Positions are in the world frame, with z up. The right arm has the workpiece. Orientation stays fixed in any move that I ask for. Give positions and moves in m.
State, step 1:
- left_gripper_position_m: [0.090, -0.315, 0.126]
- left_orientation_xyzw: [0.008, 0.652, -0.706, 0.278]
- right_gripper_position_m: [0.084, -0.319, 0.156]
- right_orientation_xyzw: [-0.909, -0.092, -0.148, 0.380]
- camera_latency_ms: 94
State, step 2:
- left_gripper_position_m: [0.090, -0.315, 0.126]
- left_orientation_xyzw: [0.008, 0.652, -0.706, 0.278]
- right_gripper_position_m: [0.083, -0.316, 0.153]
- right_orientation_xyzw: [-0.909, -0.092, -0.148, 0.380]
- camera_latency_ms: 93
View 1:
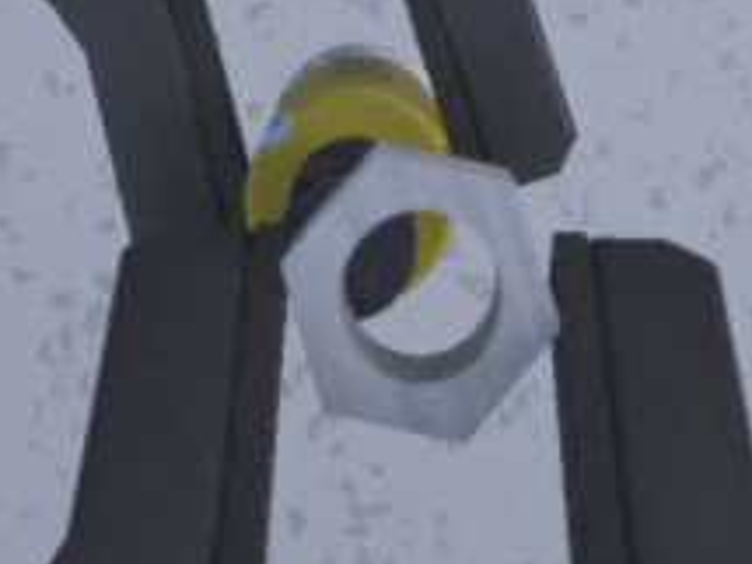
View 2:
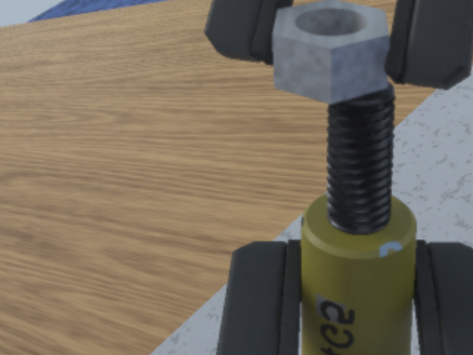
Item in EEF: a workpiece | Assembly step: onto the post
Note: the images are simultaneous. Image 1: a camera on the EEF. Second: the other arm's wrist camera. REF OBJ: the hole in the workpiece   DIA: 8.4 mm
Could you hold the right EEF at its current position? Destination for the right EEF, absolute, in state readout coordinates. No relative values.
[0.083, -0.316, 0.153]
